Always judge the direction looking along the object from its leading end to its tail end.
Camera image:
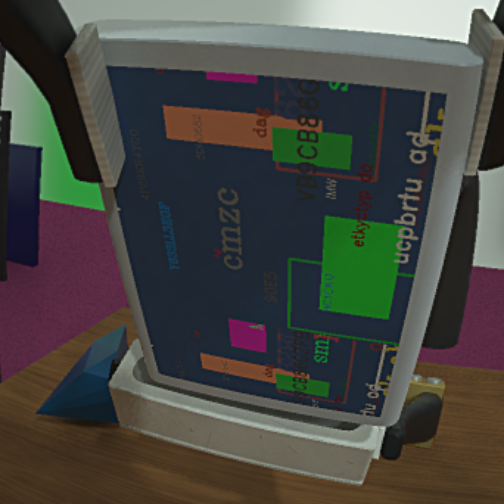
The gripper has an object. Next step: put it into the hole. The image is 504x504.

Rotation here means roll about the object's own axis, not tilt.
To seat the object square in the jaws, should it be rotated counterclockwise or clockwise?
Clockwise

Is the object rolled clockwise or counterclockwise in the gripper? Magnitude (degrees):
Counterclockwise, 13.3°

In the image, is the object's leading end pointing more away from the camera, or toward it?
Away
